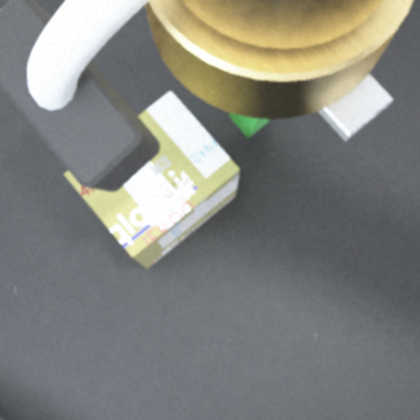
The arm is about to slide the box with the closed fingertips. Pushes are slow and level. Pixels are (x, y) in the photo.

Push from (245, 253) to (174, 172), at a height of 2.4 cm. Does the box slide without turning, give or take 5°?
No.
